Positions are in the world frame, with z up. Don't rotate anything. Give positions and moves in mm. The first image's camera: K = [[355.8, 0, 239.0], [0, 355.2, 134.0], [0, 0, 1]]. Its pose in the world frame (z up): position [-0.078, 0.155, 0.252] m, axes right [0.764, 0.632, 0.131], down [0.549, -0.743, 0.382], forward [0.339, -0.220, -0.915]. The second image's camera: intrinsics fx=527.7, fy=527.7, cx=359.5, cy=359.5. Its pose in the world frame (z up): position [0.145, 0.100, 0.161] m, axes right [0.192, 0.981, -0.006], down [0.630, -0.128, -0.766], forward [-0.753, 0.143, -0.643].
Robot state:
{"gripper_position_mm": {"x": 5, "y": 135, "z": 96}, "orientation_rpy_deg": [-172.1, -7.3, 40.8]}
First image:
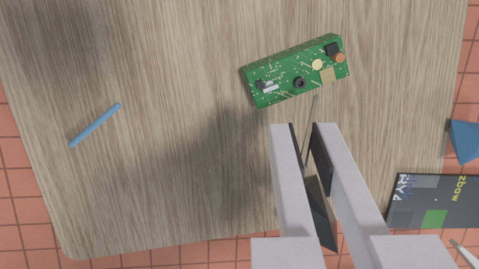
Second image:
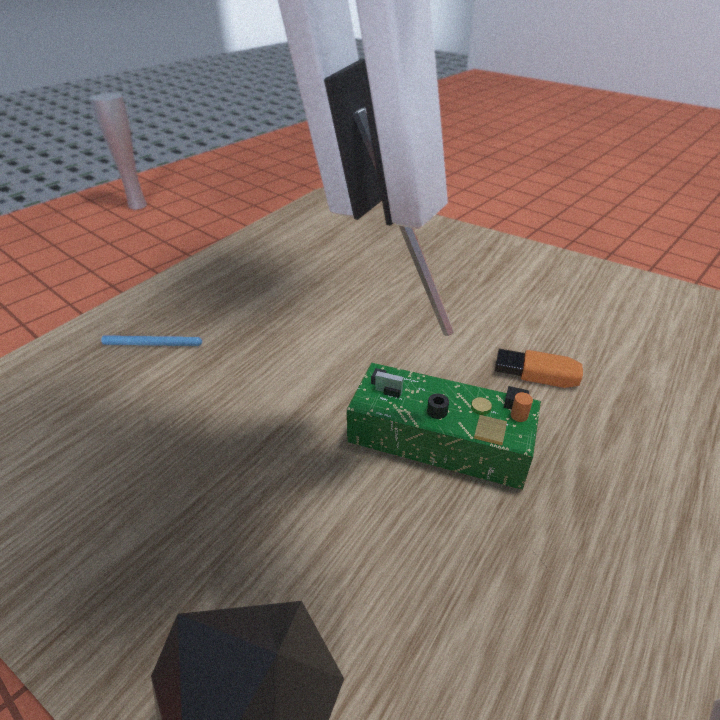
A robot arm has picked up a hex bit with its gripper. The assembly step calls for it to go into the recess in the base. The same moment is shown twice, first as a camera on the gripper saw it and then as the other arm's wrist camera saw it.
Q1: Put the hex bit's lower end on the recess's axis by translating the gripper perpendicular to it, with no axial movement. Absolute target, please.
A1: {"x": 5, "y": 135, "z": 96}
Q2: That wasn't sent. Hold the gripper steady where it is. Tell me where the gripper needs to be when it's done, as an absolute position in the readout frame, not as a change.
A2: {"x": 5, "y": 135, "z": 96}
